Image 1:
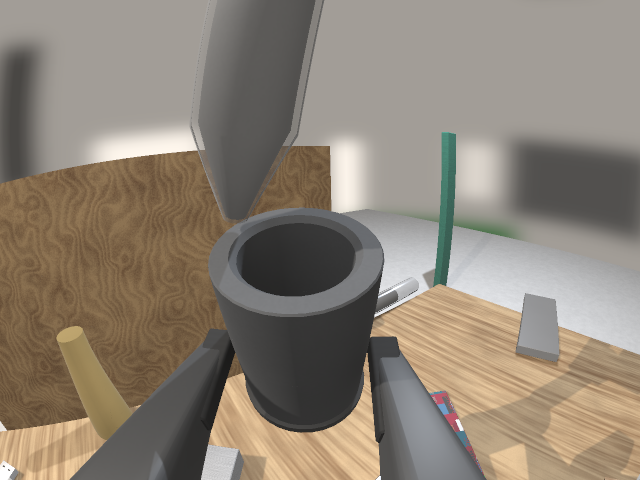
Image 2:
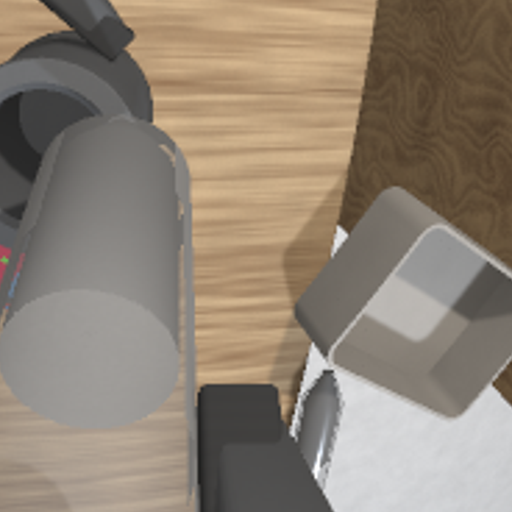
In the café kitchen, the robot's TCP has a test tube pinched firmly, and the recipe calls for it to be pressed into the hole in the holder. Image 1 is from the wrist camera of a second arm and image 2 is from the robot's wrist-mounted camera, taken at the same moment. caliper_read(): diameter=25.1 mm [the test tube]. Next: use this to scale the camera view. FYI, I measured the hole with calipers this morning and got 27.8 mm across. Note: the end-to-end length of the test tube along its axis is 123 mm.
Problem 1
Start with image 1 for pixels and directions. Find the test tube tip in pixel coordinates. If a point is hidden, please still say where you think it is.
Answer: (235, 218)
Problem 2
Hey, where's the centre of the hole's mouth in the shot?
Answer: (295, 248)
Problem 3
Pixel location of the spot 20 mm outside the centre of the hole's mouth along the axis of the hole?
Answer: (291, 164)
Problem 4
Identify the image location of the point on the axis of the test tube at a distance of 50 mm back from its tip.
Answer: (263, 12)
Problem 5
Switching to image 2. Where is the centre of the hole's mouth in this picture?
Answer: (40, 160)
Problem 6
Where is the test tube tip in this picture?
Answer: (122, 129)
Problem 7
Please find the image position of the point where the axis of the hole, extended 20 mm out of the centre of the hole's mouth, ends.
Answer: (23, 185)
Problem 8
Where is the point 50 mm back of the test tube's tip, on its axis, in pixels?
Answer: (100, 277)
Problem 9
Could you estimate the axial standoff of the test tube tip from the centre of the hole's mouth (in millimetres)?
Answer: 3.2 mm
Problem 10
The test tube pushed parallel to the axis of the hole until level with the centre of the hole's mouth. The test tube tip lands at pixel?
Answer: (123, 126)
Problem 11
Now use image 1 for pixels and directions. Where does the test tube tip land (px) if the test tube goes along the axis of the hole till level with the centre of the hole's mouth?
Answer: (237, 229)
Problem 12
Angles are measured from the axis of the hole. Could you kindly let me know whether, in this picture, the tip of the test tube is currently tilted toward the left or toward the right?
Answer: The tip is tilted toward the left.
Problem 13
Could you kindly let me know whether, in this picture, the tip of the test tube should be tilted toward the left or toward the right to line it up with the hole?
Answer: The tip should be tilted toward the right.
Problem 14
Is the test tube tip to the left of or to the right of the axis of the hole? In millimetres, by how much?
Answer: left, 13.4 mm
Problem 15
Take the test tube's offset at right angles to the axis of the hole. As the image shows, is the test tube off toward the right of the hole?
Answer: No
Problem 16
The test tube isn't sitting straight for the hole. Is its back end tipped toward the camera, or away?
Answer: Away
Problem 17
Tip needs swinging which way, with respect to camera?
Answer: Away from the camera.
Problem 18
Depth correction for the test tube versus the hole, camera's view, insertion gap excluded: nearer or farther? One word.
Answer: nearer
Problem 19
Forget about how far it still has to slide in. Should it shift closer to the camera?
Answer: Yes
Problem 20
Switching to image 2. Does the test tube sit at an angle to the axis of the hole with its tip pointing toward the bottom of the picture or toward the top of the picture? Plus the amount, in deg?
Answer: up, 12.8 degrees
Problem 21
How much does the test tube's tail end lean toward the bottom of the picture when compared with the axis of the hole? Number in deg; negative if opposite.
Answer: 12.8
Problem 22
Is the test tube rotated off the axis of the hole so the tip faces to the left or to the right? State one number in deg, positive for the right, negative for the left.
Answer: 0.8
